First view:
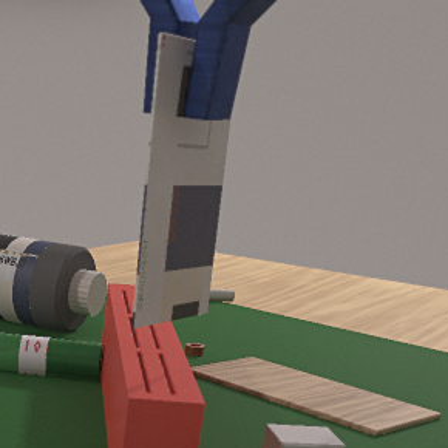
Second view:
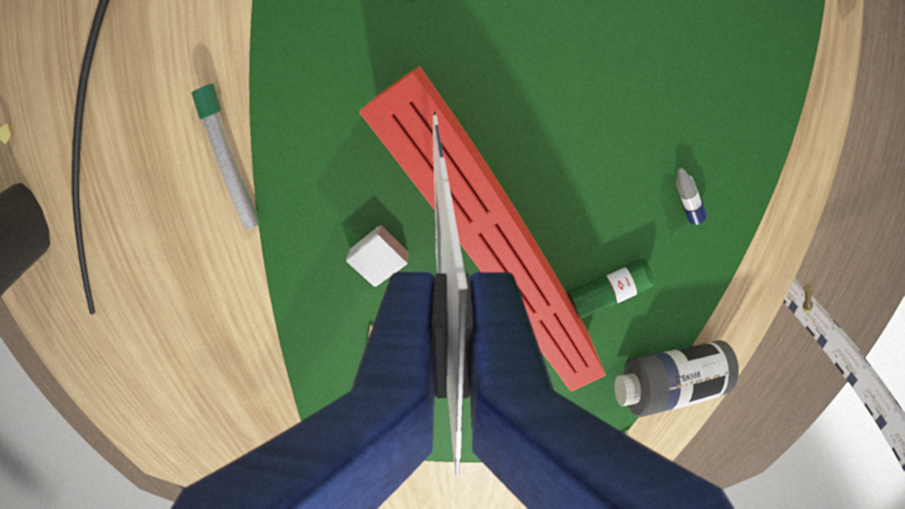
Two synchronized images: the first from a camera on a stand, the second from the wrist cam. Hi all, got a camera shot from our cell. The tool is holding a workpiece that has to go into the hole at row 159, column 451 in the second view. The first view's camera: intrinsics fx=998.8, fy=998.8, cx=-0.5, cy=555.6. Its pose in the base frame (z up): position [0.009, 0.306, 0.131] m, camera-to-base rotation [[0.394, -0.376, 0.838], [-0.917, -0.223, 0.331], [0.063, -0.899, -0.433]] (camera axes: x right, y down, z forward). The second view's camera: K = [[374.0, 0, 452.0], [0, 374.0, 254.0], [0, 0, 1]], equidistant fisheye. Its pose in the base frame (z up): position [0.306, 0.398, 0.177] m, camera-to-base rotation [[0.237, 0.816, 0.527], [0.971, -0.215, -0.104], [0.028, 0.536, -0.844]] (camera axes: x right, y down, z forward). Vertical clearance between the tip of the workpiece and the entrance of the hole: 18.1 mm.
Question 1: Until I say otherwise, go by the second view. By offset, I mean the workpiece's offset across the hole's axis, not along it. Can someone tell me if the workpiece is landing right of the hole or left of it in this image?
It's landing left of it.

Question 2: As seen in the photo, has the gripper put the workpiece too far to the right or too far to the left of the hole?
It has put it too far to the left.

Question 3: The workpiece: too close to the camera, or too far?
Too far

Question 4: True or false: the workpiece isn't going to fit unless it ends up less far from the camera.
True

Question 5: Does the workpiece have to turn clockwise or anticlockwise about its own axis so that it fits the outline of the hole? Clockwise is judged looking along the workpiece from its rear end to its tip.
anticlockwise

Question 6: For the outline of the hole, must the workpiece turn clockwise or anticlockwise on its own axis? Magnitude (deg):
anticlockwise, 33 degrees

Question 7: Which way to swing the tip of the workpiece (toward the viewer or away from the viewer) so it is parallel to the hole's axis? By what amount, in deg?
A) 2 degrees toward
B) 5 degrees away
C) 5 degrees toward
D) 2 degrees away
D

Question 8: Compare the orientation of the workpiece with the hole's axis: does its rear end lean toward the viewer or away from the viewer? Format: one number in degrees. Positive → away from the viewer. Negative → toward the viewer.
2

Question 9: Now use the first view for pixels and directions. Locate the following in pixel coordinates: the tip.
[171, 320]

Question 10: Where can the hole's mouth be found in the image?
[143, 370]

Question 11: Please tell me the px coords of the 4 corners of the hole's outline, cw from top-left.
[137, 352], [141, 352], [151, 391], [146, 391]

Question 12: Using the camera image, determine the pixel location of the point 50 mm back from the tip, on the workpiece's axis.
[188, 165]

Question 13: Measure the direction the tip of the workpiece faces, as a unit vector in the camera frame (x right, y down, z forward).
[-0.04, 0.93, 0.38]

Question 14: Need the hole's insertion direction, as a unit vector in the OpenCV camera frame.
[-0.06, 0.90, 0.43]

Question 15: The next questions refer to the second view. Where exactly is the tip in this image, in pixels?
[435, 188]

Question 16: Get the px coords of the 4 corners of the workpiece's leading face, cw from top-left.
[432, 115], [435, 115], [438, 250], [435, 250]

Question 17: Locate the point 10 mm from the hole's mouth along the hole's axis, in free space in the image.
[452, 168]

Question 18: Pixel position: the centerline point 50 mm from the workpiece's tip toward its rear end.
[444, 279]

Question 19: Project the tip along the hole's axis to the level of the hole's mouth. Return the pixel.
[436, 170]

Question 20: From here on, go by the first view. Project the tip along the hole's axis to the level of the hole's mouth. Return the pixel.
[164, 371]
